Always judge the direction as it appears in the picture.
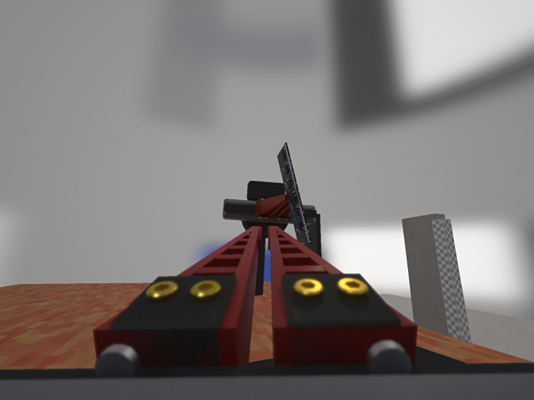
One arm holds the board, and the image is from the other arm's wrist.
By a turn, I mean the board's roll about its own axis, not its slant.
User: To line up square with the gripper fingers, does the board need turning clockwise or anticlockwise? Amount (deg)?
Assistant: clockwise, 16°
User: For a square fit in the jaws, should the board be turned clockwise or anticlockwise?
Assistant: clockwise
